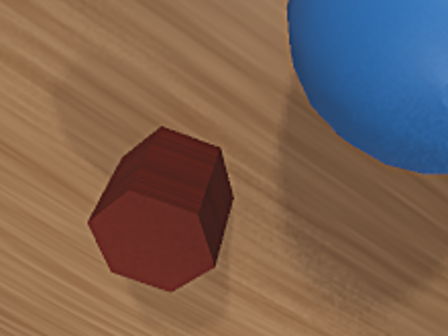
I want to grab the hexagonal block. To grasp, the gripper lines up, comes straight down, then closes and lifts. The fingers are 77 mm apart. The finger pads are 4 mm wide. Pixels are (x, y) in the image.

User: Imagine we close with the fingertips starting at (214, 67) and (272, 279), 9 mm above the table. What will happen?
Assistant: The fingers miss it, and close on air.
